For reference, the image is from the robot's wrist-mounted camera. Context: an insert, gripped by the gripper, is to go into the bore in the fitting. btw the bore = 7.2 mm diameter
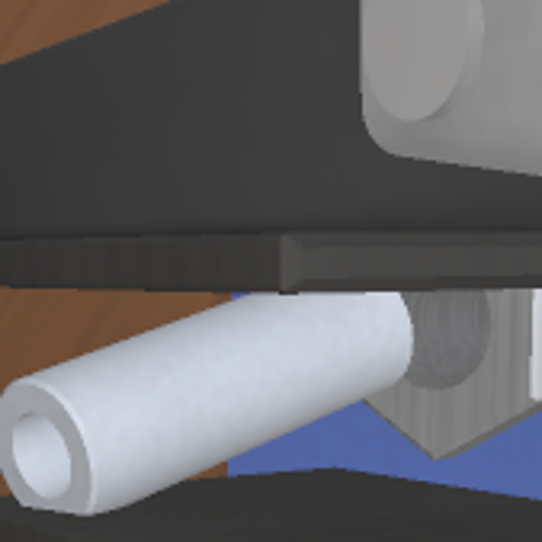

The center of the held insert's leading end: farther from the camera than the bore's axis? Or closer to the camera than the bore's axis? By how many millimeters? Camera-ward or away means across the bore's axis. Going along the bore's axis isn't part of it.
0.0 mm
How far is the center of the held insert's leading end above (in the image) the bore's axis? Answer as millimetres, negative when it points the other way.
0.1
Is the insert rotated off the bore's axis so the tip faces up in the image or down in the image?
up
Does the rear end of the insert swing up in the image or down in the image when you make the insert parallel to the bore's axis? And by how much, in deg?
13° up
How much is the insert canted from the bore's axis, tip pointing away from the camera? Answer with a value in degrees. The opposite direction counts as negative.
-7
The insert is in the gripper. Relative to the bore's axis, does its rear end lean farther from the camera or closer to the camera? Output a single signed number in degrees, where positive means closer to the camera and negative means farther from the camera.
-7
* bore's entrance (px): (433, 322)
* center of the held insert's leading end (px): (360, 325)
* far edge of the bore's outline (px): (377, 325)
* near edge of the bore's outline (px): (491, 318)
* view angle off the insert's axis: 45°
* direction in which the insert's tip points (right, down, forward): [0.69, -0.23, 0.68]
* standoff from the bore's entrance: 6.7 mm
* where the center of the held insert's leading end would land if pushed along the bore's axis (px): (433, 321)
